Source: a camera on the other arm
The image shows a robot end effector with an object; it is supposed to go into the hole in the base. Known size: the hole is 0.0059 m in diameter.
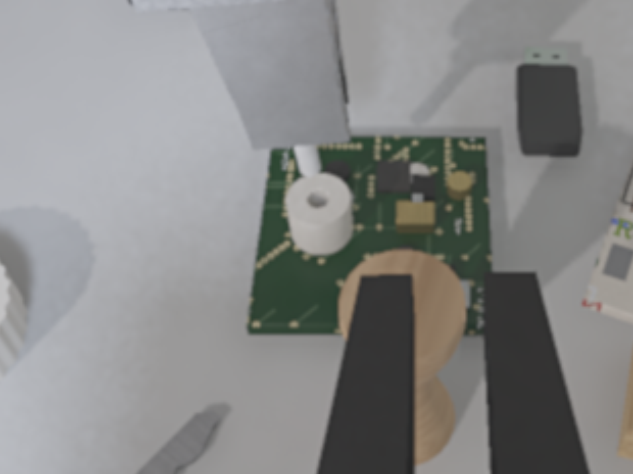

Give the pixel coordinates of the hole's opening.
[318, 198]
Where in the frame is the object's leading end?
[310, 168]
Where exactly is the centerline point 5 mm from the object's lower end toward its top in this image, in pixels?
[307, 157]
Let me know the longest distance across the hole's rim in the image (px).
22 px
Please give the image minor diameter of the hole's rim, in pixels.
17 px
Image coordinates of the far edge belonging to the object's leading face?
[309, 160]
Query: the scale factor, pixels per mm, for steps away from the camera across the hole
3.0
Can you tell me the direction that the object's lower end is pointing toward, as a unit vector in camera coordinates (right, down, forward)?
[0.04, 0.59, 0.81]
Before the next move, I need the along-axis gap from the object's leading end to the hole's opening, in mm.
8 mm
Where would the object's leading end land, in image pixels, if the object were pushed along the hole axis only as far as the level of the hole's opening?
[312, 186]
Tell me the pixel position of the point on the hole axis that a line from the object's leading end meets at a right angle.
[315, 180]
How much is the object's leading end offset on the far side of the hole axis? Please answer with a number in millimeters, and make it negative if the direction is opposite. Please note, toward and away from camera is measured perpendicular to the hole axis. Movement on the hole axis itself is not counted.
4
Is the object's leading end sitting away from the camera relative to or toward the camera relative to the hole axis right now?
Away
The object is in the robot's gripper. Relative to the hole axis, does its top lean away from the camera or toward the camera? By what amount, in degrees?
Toward, 3°
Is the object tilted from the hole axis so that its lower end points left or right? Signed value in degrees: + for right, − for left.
4
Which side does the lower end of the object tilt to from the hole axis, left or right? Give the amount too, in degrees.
Right, 4°
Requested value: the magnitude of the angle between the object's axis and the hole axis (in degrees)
4°
